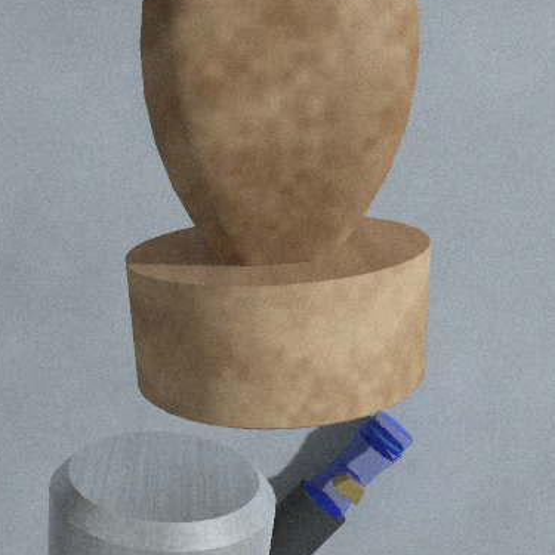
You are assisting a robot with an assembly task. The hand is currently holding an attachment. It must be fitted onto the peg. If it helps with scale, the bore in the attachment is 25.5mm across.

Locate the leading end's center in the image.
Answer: (277, 372)

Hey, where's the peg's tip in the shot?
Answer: (163, 472)

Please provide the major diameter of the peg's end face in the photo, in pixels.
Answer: 191

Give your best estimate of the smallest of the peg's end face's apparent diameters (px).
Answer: 90

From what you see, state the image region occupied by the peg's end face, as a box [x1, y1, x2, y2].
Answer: [68, 431, 258, 522]

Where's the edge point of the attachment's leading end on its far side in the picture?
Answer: (275, 328)

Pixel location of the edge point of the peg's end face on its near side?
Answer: (153, 521)

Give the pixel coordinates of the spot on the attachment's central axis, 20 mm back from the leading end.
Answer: (271, 170)

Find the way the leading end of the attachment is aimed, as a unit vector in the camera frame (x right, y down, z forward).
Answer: [0.09, 0.91, 0.40]

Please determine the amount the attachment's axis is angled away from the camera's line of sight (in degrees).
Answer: 69

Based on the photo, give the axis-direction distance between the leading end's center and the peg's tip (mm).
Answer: 12

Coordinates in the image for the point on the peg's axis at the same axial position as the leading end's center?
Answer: (171, 368)

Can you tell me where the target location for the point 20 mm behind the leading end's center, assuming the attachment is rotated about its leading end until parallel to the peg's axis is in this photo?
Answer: (304, 170)

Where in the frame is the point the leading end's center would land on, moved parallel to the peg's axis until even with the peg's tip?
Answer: (264, 474)

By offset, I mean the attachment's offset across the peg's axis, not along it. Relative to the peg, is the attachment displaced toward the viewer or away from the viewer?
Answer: Away from the viewer

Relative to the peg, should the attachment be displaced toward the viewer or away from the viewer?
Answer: Toward the viewer

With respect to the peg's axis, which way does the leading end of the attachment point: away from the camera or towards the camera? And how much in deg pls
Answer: 0 degrees

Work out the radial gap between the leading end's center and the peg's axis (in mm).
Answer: 11
